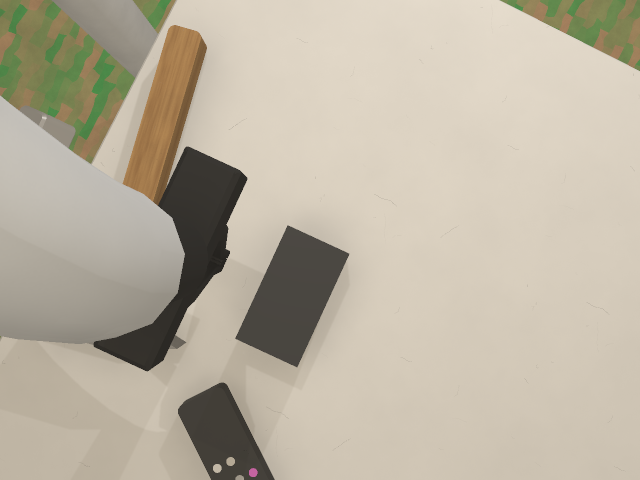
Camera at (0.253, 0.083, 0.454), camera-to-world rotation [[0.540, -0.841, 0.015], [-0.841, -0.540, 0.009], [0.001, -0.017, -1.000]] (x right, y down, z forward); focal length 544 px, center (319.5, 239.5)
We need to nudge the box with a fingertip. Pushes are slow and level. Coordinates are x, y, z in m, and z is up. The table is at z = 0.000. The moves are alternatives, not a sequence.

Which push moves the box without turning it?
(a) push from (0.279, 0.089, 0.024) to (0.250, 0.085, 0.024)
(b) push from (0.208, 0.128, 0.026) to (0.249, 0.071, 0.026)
(a)
